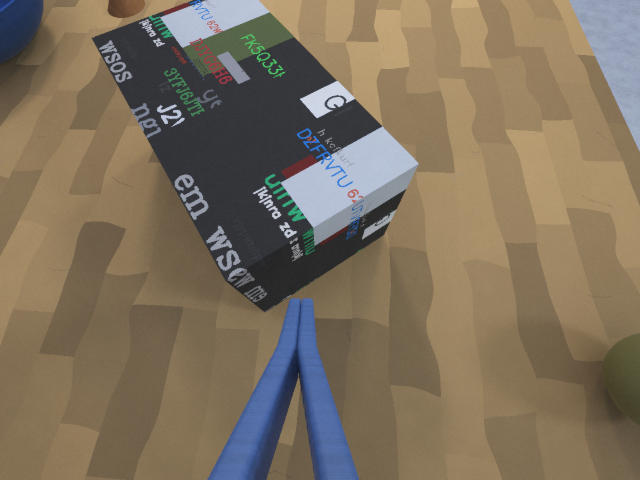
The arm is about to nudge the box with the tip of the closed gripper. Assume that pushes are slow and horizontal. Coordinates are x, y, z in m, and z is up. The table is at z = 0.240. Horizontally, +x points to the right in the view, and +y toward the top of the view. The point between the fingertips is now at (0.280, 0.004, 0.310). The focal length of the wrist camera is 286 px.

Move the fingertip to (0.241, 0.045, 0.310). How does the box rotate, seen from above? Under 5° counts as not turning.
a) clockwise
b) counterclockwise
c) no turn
a

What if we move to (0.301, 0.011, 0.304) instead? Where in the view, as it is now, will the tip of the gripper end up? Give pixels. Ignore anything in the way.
(347, 301)

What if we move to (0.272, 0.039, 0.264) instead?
(296, 269)

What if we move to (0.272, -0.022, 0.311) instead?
(279, 381)

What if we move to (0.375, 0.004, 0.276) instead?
(479, 324)
